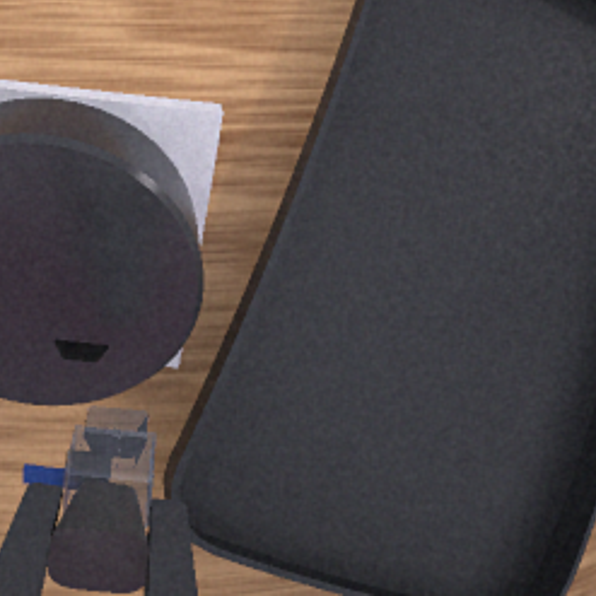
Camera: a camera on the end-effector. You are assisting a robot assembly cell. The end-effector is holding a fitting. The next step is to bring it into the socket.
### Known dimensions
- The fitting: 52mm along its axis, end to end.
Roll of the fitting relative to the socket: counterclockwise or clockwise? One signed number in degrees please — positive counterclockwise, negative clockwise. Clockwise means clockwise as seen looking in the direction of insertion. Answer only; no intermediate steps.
+2

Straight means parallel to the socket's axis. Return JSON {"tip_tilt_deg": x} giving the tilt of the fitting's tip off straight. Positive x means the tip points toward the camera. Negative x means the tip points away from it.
{"tip_tilt_deg": -12}

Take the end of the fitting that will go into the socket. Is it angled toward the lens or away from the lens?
Away from the lens

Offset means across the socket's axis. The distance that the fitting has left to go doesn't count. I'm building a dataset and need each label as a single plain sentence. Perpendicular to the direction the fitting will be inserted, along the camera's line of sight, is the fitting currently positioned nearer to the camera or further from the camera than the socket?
It is positioned further from the camera.

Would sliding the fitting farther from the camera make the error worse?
Yes

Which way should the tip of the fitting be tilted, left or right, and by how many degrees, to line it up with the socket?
Left, 3 degrees

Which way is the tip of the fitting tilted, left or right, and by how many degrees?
Right, 3 degrees

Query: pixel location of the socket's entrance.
[80, 351]

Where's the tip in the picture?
[117, 418]

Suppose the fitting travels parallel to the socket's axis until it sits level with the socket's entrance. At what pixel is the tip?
[120, 363]
